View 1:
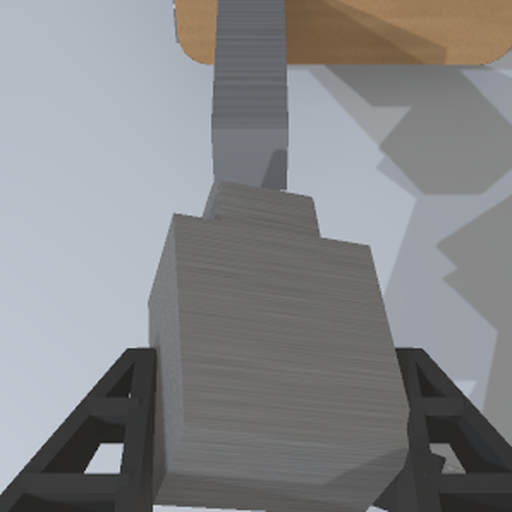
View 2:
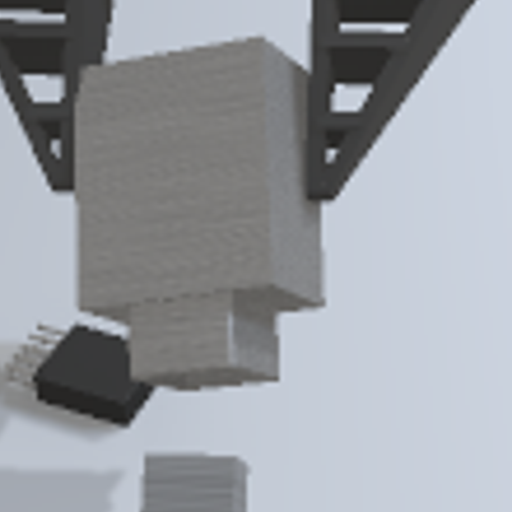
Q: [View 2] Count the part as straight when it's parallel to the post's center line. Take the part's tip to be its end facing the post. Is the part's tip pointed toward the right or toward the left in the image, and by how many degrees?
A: Toward the right, 5°
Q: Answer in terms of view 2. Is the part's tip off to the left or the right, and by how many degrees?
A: The right, 5°
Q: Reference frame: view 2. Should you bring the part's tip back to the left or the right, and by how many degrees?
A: The left, 5°
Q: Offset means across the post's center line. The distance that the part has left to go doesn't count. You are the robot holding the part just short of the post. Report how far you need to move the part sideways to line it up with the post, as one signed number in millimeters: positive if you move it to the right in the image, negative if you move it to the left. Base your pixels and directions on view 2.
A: -1 mm
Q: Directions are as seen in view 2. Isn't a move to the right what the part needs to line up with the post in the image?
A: No
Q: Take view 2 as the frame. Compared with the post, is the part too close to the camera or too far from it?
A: Too far
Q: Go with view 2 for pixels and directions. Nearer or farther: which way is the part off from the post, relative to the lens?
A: Farther
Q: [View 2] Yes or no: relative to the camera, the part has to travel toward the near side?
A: Yes
